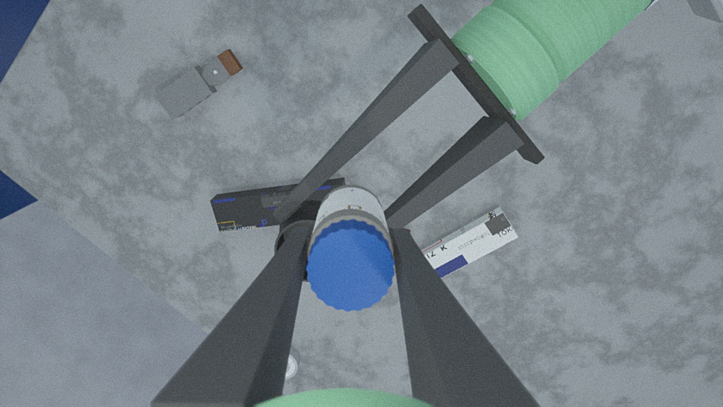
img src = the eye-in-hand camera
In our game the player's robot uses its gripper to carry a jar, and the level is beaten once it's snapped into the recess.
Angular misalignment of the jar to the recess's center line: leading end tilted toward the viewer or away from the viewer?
away
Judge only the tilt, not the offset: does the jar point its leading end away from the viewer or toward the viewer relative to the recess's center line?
away
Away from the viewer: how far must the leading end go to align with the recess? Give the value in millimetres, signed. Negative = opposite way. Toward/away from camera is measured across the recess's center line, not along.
26
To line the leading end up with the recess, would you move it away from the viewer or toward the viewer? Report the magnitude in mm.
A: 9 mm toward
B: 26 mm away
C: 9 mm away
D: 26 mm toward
B
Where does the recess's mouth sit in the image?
x=307, y=251
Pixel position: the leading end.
x=350, y=215
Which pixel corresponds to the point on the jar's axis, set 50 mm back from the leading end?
x=350, y=248
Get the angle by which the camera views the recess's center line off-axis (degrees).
24 degrees
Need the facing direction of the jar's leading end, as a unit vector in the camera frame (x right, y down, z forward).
[-0.02, -0.23, 0.97]
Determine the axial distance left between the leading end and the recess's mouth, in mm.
10 mm
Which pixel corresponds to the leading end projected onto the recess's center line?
x=306, y=259
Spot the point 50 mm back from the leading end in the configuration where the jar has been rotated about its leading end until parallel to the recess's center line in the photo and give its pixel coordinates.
x=350, y=257
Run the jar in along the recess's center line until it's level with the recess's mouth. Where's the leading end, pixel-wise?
x=351, y=209
